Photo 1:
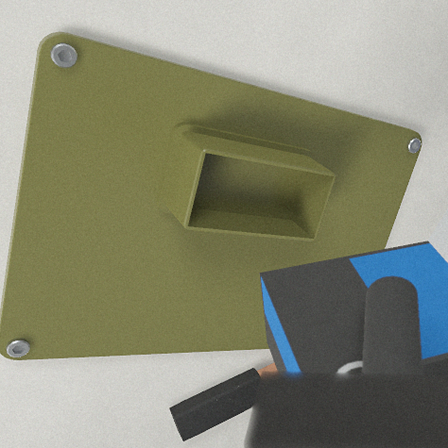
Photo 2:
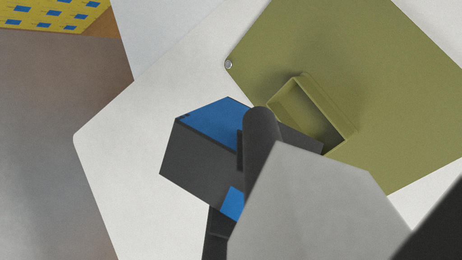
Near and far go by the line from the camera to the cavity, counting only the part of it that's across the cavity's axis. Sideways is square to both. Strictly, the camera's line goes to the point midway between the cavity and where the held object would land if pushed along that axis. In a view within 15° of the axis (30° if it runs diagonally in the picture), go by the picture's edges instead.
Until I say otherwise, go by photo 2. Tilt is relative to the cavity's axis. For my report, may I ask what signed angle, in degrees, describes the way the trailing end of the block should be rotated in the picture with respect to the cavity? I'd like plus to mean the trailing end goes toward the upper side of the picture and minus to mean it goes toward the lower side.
+9°
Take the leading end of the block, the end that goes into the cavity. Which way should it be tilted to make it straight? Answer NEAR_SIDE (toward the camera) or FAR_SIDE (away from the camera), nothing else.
NEAR_SIDE
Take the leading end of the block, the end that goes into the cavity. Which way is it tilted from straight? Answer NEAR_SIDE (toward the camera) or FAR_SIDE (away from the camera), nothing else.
FAR_SIDE
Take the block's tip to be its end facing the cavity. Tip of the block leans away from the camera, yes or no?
Yes
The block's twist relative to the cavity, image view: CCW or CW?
CCW
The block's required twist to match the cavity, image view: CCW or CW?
CW
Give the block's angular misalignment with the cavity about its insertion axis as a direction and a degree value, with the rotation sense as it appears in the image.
anticlockwise 22 deg
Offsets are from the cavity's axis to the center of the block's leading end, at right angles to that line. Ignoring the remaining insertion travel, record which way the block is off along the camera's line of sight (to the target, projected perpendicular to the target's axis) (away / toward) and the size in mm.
Toward, 3.6 mm
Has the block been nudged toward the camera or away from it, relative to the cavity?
Toward it
